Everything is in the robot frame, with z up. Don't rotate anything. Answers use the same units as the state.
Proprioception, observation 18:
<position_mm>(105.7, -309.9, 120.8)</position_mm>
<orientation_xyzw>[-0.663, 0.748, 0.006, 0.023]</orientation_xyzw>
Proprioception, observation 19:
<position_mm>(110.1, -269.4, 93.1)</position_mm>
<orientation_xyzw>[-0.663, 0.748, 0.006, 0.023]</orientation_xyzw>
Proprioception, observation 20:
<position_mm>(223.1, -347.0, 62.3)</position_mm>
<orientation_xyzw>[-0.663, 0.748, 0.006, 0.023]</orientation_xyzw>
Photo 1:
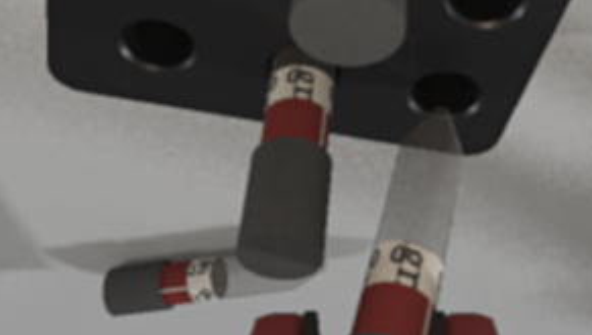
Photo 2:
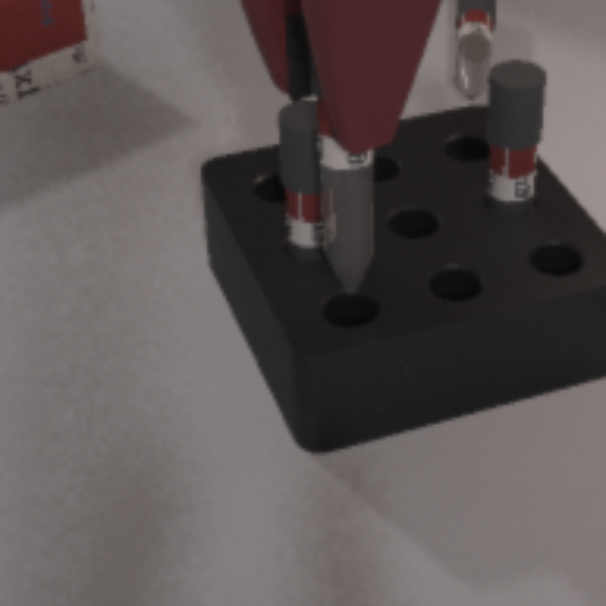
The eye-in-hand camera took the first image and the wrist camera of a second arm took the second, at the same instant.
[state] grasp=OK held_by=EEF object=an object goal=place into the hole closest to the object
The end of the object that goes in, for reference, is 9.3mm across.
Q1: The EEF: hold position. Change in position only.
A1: (0.0, 0.0, 0.0)

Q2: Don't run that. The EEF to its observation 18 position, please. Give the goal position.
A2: (105.7, -309.9, 120.8)

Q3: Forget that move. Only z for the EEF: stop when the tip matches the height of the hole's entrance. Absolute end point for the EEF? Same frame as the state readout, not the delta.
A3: (223.1, -347.0, 58.8)
